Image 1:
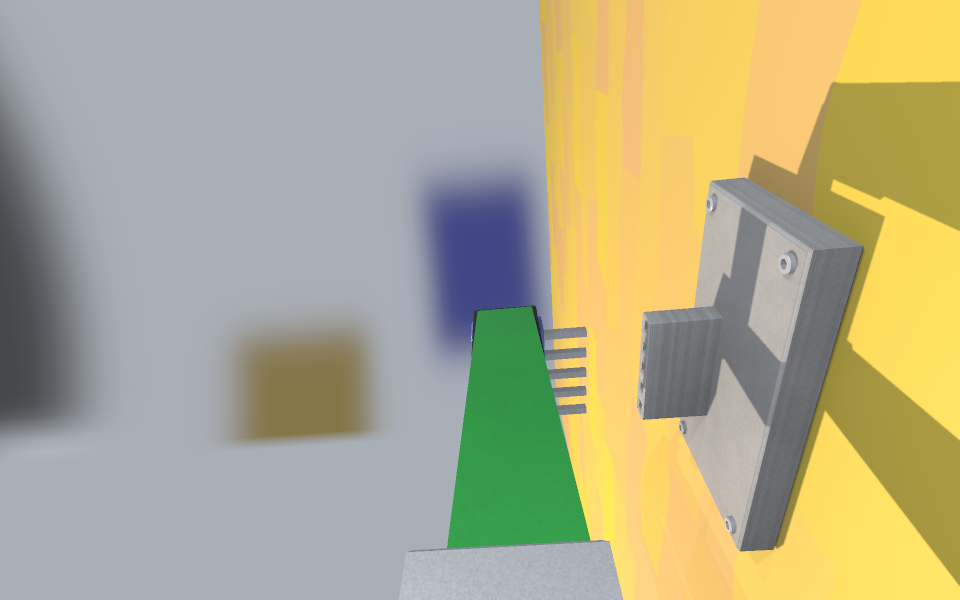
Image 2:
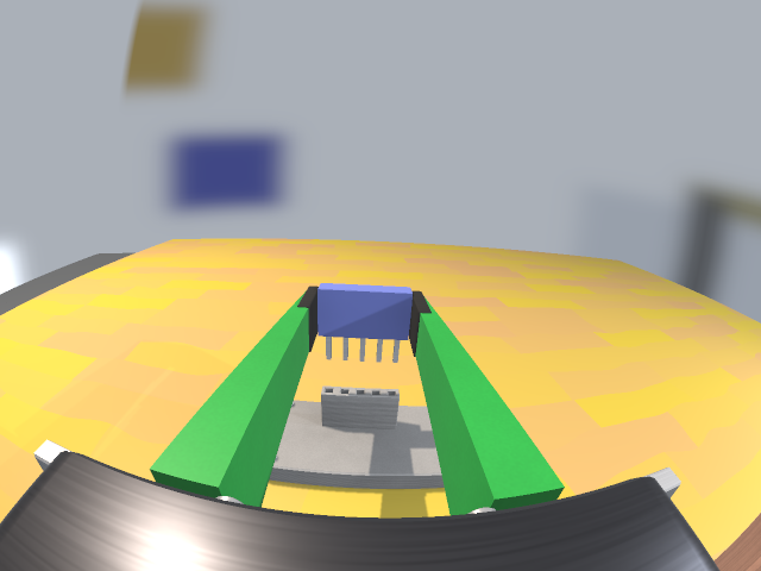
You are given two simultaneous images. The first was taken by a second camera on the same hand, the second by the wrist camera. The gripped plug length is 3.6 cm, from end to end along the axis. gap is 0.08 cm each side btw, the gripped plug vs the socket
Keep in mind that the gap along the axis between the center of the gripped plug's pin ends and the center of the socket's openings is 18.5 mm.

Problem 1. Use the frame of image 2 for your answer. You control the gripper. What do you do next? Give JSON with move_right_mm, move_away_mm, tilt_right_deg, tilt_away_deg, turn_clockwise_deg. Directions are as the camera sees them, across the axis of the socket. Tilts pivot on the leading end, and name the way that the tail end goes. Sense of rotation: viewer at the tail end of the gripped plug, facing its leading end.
{"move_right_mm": -0.1, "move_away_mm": -0.2, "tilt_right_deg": 0, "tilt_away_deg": 0, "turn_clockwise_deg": 0}
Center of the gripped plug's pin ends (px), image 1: x=585, y=371
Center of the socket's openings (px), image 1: x=642, y=368
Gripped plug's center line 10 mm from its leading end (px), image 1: x=556, y=374
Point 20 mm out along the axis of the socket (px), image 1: x=581, y=372
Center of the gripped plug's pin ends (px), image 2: x=362, y=360
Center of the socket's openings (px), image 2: x=360, y=391
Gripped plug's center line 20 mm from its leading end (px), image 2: x=363, y=322
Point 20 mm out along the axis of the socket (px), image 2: x=361, y=357
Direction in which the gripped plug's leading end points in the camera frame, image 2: [-0.05, 0.95, 0.30]
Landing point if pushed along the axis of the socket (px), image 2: x=360, y=391
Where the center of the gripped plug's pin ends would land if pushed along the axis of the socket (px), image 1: x=642, y=367
